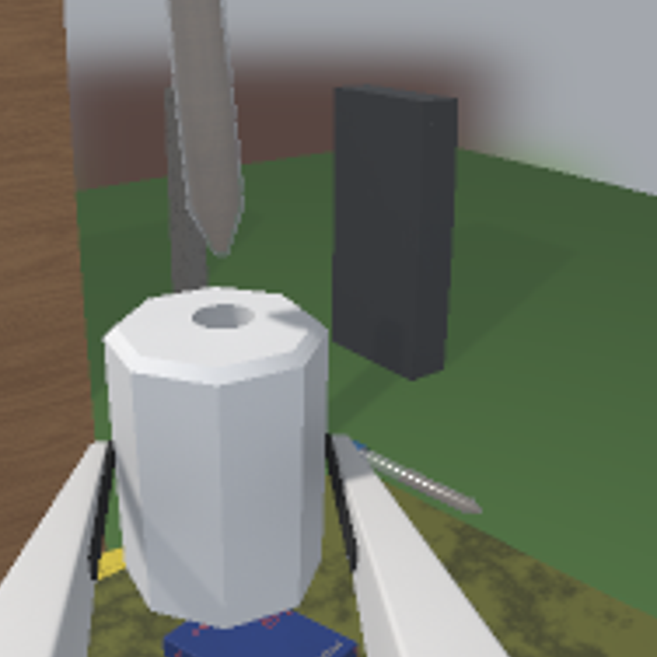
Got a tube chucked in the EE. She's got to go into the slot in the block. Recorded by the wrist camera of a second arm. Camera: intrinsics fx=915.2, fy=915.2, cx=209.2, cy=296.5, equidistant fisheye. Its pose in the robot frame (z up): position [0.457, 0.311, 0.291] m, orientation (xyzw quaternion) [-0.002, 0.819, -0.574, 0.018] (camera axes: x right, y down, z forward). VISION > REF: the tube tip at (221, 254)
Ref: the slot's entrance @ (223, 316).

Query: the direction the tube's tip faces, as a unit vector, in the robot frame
[-0.07, -0.06, -1.00]
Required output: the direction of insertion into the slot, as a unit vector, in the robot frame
[0.00, -0.03, -1.00]
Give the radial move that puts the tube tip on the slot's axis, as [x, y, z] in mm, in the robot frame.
[-0.1, 1.5, 0.0]
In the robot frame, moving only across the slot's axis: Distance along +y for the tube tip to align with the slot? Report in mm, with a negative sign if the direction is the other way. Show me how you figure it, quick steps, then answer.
Move right ≈ 0.1 mm, along [-1.00, -0.02, 0.00]
Move farther from the camera ≈ -1.5 mm, along [0.02, -1.00, 0.03]
y: 0.1 × -0.02 + -1.5 × -1.0 = 1.5 mm
Answer: +1.5
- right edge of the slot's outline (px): (254, 315)
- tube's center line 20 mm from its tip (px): (209, 141)
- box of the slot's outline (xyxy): [192, 304, 254, 329]
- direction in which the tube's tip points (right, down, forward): [0.10, 0.91, 0.39]
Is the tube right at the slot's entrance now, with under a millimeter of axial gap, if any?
no
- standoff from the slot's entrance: 10.9 mm
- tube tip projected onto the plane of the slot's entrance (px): (222, 313)
